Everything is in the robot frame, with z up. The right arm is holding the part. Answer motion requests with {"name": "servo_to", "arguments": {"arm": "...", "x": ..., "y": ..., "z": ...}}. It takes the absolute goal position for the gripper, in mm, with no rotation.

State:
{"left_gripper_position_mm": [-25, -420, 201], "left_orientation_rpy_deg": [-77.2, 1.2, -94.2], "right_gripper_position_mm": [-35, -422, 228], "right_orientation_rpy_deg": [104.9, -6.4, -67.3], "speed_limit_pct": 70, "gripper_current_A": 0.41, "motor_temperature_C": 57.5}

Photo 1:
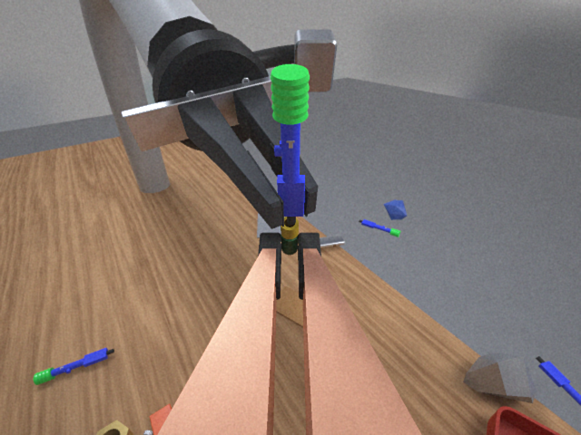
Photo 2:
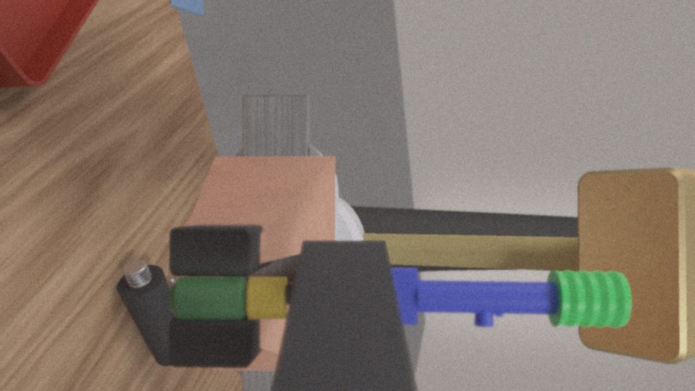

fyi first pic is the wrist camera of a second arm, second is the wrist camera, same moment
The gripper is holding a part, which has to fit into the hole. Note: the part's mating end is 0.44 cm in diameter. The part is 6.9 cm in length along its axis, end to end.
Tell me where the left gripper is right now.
[-25, -420, 201]
